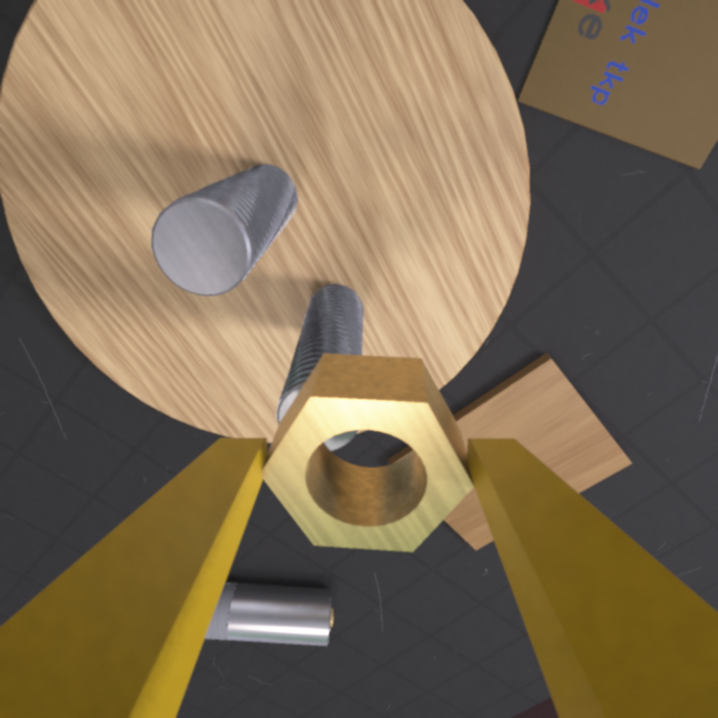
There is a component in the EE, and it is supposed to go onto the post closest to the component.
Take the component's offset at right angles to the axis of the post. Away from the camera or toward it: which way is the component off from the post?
toward
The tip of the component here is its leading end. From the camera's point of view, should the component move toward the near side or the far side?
Toward the far side.
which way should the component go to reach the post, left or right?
left
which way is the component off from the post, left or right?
right
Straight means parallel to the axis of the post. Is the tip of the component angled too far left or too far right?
Too far right
